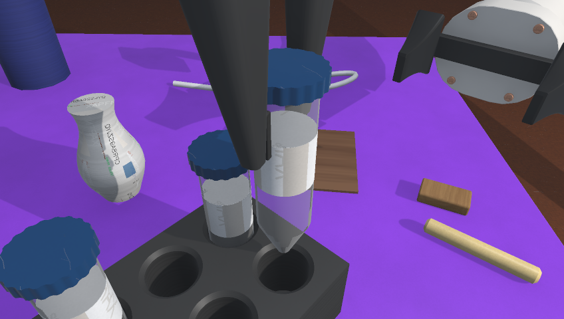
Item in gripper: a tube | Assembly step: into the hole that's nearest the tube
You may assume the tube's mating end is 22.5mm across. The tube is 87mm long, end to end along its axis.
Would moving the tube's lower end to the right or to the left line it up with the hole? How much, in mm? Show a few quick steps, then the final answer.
Leading end at [283, 247], hole at [283, 266]
Gap along the axis ≈ 7.5 mm
Pushed straight in, it lands at [283, 258]
Its miss has a component of 0.4 px to the right
Scale that way ≈ 2.2 px/mm
Offset = 0.4 / 2.2 = 0.2 mm
Answer: 0.2 mm left

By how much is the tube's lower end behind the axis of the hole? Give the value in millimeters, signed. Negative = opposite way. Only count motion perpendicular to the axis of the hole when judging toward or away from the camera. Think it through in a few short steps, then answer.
Leading end at [283, 247], hole at [283, 266]
Gap along the axis ≈ 7.5 mm
Pushed straight in, it lands at [283, 258]
Its miss has a component of 7.8 px away from the viewer
Scale that way ≈ 1.85 px/mm
Offset = 7.8 / 1.85 = 4.2 mm
Answer: +4.2

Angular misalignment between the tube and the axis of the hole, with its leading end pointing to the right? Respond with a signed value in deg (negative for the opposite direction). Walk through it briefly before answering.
Leading end at [283, 247]
50 mm back along its center line: [284, 160]
If it were straight, that would be at [284, 160]
The difference has a component of 0.2 px to the right
At about 2.76 px/mm, that's 0.2 / 2.76 = 0.1 mm
Its rear end leans asin(0.1 / 50) = 0° that way
Answer: 0

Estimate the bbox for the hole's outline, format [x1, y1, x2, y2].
[256, 244, 309, 289]

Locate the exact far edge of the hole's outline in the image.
[283, 244]

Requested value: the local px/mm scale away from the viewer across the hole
1.9

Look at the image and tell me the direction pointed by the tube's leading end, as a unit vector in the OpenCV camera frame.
[0.00, 0.78, 0.63]
